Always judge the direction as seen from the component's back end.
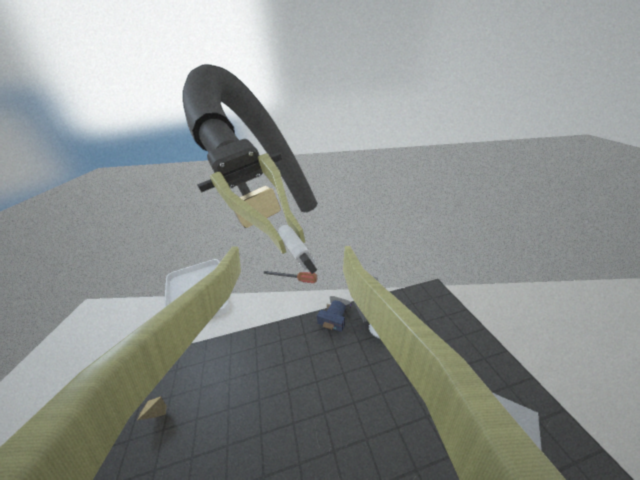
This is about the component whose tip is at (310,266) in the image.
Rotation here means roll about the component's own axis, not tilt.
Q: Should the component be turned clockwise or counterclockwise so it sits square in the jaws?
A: Counterclockwise
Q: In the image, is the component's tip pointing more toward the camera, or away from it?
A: Toward
